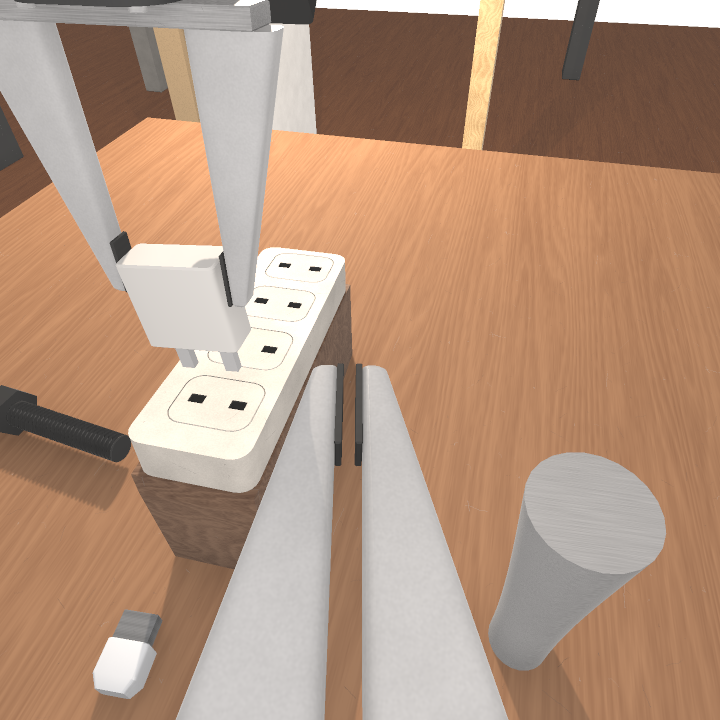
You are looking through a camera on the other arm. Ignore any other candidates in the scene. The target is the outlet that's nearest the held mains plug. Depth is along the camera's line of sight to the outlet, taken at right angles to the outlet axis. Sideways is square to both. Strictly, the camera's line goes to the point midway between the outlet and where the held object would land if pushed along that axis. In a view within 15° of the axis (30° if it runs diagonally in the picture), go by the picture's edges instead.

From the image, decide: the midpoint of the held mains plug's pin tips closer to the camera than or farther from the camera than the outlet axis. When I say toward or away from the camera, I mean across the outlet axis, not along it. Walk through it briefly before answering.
Tip at (212, 367), outlet at (217, 401)
Gap along the axis ≈ 26.2 mm
Pushed straight in, it lands at (221, 406)
Its miss has a component of 5.9 px closer to the camera
Scale that way ≈ 1.37 px/mm
Offset = 5.9 / 1.37 = 4.3 mm
So: Closer
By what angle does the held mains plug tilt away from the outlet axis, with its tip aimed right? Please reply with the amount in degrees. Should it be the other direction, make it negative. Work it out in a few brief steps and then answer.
Tip at (212, 367)
50 mm back along its center line: (178, 274)
If it were straight, that would be at (190, 274)
The difference has a component of 11.8 px left
At about 2.58 px/mm, that's 11.8 / 2.58 = 4.6 mm
Its tail end leans asin(4.6 / 50) = 5° that way, so its tip points right
So: +5
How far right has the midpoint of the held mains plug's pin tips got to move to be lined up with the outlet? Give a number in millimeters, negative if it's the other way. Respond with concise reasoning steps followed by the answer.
Tip at (212, 367), outlet at (217, 401)
Gap along the axis ≈ 26.2 mm
Pushed straight in, it lands at (221, 406)
Its miss has a component of 2.9 px right
Scale that way ≈ 2.08 px/mm
Offset = 2.9 / 2.08 = 1.4 mm
So: -1.4
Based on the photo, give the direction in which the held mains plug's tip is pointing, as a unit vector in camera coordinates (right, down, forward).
[0.09, 0.76, 0.65]
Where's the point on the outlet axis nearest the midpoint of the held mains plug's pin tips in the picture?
(208, 362)
